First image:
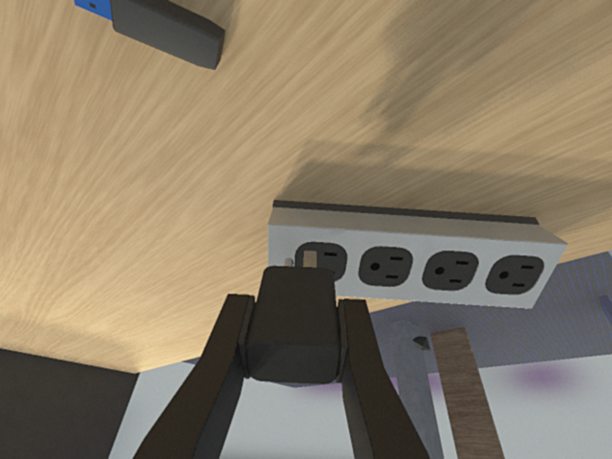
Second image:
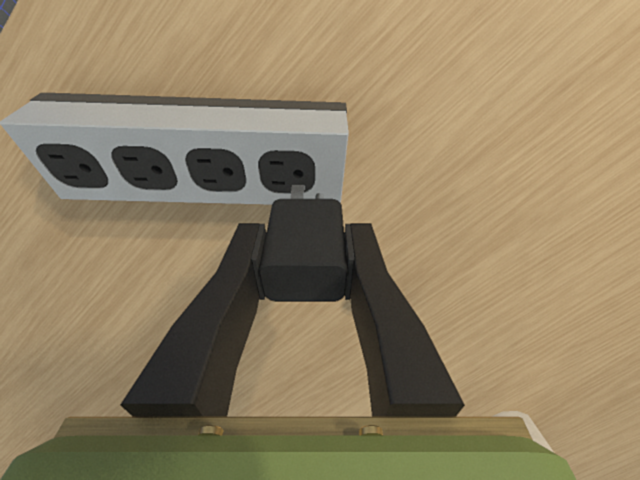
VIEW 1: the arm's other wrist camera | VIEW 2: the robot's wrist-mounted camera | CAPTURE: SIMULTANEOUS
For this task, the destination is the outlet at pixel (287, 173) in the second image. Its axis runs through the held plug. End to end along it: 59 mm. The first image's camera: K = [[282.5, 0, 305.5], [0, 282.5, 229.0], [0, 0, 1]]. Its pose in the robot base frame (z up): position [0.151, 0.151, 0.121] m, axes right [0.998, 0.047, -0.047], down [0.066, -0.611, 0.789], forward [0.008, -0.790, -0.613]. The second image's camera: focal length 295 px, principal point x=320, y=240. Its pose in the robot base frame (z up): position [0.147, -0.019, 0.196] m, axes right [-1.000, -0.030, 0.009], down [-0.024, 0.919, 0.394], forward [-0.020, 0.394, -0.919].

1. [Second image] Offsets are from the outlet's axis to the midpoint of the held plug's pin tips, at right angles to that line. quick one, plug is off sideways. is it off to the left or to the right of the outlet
to the right

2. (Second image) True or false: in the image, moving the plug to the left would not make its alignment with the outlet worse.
True

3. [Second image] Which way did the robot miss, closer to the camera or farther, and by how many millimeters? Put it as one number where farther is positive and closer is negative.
+6 mm

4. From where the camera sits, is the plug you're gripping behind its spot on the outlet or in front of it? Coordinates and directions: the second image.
Behind

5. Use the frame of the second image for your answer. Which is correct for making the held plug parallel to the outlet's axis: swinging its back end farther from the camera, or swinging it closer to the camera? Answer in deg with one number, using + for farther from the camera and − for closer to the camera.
4.8
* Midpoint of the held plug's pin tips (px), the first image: x=300, y=261
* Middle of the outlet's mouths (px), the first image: x=320, y=263
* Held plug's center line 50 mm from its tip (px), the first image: x=294, y=342
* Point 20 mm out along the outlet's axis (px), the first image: x=321, y=285
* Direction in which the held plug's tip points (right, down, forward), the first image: [0.03, -0.53, 0.85]
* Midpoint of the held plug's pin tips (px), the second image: x=308, y=196
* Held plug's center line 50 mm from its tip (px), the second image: x=304, y=267
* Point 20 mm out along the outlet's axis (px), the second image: x=284, y=198
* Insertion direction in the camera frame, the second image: [0.00, -0.75, 0.67]
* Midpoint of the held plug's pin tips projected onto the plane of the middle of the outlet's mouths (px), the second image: x=309, y=184
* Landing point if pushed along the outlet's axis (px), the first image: x=300, y=251

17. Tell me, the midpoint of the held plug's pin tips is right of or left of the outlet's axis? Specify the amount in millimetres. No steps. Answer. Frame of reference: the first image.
Left, 11 mm

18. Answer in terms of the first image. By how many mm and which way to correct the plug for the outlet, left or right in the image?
11 mm right
